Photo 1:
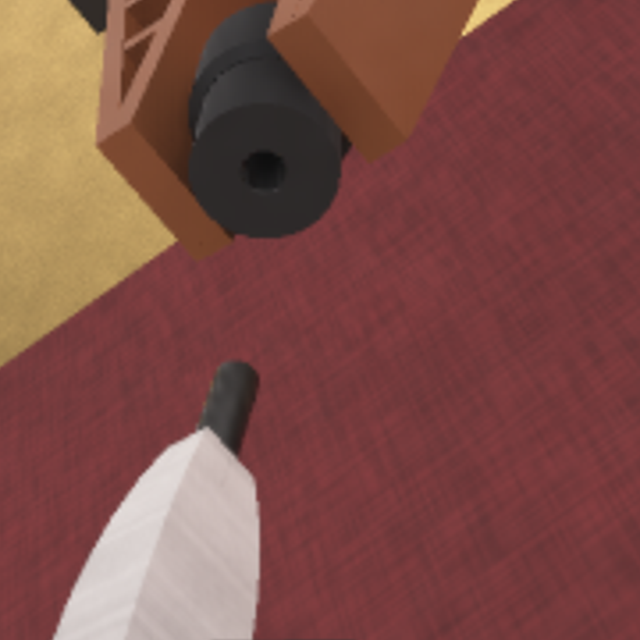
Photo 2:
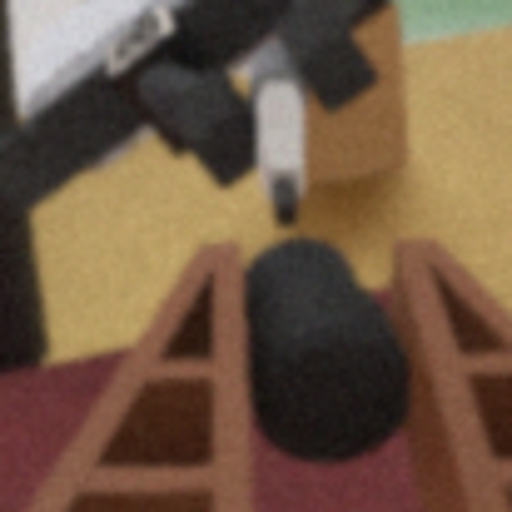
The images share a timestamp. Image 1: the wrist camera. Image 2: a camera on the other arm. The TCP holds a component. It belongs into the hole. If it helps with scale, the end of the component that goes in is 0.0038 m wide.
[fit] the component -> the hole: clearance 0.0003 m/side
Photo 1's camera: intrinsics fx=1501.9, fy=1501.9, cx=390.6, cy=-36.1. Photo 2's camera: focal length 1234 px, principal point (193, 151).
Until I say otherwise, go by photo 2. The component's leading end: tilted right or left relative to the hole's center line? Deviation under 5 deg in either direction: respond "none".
Left

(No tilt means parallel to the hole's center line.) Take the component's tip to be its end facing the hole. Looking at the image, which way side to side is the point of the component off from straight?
Left

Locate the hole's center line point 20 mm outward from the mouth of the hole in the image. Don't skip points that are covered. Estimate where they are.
(271, 217)

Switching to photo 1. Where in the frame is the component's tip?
(237, 377)

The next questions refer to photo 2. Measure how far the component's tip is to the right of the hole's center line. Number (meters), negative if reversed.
0.0020

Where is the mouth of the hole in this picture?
(296, 290)

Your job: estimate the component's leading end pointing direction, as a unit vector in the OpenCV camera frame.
[-0.04, 0.42, -0.91]

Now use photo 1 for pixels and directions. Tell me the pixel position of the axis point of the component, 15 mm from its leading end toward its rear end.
(195, 512)

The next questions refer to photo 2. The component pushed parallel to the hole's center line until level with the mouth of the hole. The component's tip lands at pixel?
(322, 313)

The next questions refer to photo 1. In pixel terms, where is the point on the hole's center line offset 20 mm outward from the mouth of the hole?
(247, 283)

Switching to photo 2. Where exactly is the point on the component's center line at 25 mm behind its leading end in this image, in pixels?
(281, 145)

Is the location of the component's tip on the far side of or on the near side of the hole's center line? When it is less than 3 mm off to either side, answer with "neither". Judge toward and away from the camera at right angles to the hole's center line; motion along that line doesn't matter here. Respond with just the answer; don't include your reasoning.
Far side

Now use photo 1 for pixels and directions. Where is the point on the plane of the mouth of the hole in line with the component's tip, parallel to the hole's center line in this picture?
(261, 216)

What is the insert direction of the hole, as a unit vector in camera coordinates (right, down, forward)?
[-0.01, -0.34, 0.94]

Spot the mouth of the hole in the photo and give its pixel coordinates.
(264, 172)

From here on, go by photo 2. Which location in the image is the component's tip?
(286, 217)

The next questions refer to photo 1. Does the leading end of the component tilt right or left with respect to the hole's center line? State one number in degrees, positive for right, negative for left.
6

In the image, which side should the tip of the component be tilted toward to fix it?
Left
